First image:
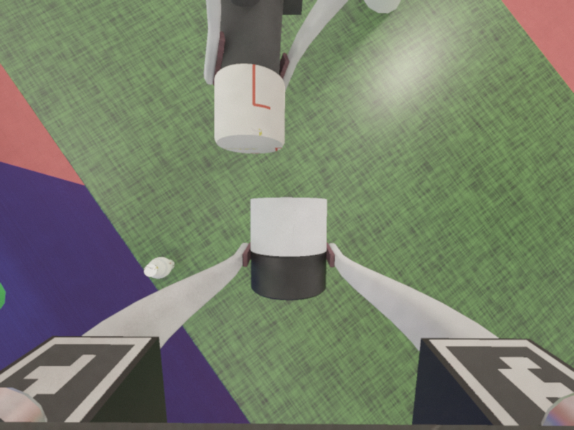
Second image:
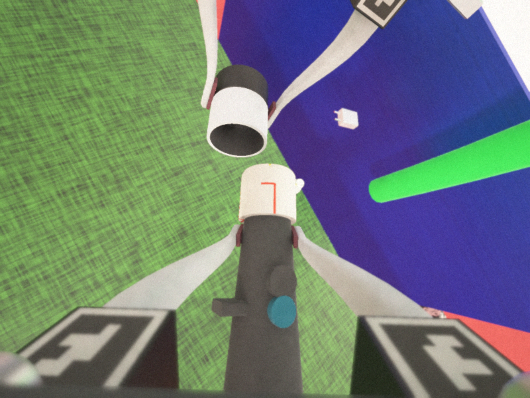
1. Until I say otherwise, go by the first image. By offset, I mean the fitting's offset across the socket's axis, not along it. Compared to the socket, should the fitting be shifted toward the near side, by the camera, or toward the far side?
Toward the far side, 8.0 mm.
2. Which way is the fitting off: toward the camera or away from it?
Toward the camera, 8.0 mm.
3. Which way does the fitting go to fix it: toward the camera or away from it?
Away from the camera, 8.0 mm.
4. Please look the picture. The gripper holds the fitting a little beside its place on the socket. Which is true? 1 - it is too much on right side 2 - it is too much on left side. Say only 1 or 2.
2
